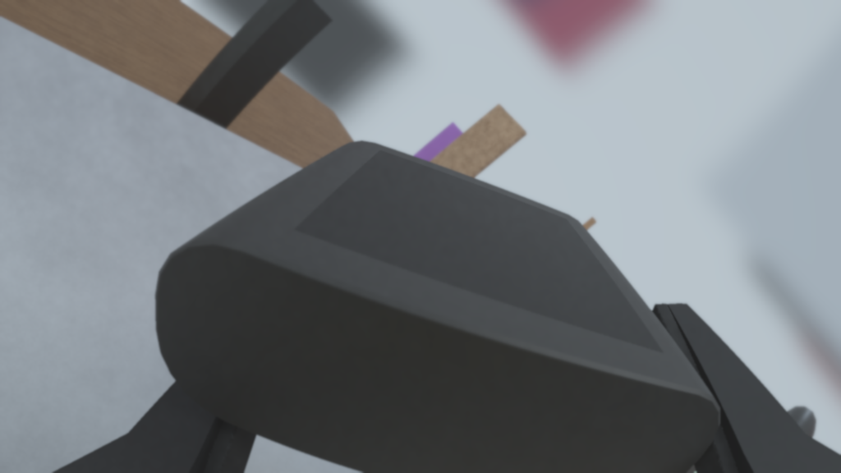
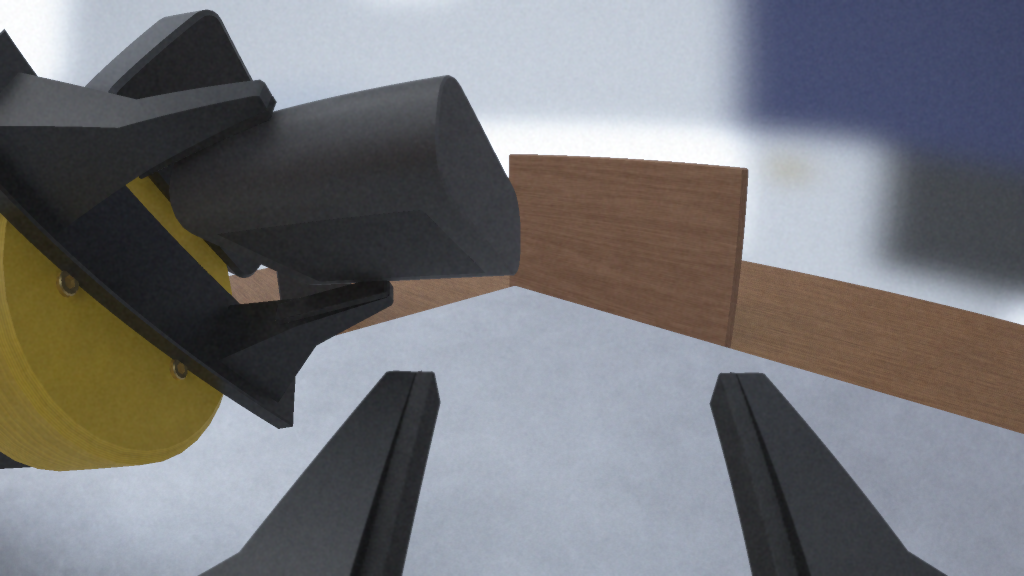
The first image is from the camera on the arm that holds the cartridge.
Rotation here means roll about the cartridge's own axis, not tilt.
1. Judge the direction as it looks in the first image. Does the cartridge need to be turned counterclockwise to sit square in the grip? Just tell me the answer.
Yes

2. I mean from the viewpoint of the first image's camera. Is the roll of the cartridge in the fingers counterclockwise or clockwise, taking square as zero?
Clockwise

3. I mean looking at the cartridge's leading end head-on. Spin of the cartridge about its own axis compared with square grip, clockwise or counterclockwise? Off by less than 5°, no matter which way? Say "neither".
Counterclockwise

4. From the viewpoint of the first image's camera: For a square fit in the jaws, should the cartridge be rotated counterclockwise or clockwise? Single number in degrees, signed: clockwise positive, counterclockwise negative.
-20.3
